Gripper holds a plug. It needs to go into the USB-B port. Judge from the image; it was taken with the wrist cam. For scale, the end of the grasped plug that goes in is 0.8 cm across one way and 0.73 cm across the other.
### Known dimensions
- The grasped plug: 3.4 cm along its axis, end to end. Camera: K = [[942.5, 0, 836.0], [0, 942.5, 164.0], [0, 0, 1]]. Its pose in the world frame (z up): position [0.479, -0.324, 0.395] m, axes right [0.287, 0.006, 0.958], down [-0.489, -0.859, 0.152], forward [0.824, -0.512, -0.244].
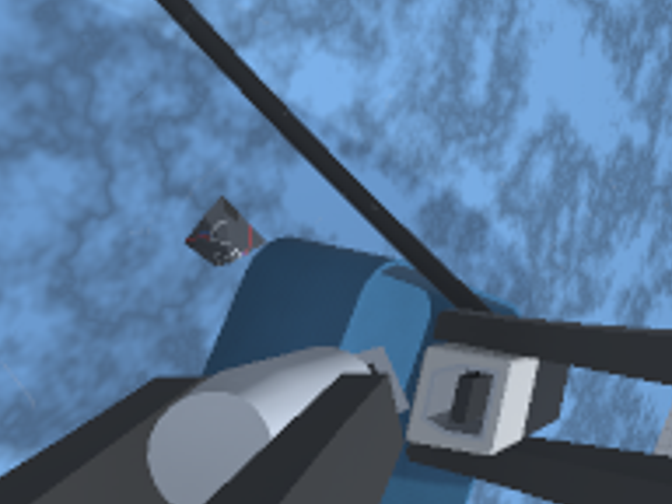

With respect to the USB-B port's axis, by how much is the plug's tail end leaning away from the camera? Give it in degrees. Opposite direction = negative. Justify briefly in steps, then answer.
Leading end at (367, 389)
30 mm back along its center line: (233, 444)
If it were straight, that would be at (211, 423)
The difference has a component of 17.3 px towards the camera
At about 11.98 px/mm, that's 17.3 / 11.98 = 1.4 mm
Its tail end leans asin(1.4 / 30) = 3° that way, so its leading end points away from the camera
=> -3
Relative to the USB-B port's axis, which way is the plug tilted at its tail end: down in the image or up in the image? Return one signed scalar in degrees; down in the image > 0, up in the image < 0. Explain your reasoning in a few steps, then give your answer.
Leading end at (367, 389)
30 mm back along its center line: (233, 444)
If it were straight, that would be at (211, 423)
The difference has a component of 25.6 px down in the image
At about 11.54 px/mm, that's 25.6 / 11.54 = 2.2 mm
Its tail end leans asin(2.2 / 30) = 4° that way, so its leading end points up in the image
=> +4
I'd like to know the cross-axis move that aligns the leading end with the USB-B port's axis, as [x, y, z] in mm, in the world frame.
[-1.0, -2.9, 4.0]
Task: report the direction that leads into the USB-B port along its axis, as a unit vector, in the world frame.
[0.74, -0.62, -0.26]
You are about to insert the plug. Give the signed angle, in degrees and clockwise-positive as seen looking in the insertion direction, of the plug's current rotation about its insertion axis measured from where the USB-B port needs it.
-35°
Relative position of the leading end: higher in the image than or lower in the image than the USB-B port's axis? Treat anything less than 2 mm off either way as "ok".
higher
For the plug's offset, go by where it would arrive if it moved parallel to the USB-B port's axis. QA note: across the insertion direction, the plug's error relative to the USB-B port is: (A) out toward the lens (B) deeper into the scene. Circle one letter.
B
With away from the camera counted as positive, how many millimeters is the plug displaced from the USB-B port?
2.4 mm
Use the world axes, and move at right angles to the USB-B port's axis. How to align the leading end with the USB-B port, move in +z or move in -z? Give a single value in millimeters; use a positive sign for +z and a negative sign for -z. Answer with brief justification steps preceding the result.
Move down in the image ≈ 4.4 mm, along [-0.50, -0.76, 0.42]
Move away from the camera ≈ -2.4 mm, along [-0.46, -0.18, -0.87]
z: 4.4 × 0.42 + -2.4 × -0.87 = 3.9 mm
=> +3.9
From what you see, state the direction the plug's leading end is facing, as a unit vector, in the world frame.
[0.75, -0.57, -0.33]
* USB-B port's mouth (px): (459, 400)
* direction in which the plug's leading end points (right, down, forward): [-0.10, 0.08, 0.99]
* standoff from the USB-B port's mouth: 21.2 mm
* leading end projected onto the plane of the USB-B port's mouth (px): (435, 374)
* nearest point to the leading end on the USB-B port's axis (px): (395, 420)
